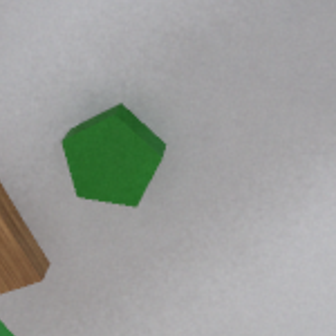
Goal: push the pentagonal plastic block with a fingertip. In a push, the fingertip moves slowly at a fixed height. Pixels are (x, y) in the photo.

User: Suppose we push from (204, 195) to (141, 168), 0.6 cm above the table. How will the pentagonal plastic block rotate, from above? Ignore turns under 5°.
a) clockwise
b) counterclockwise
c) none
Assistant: c
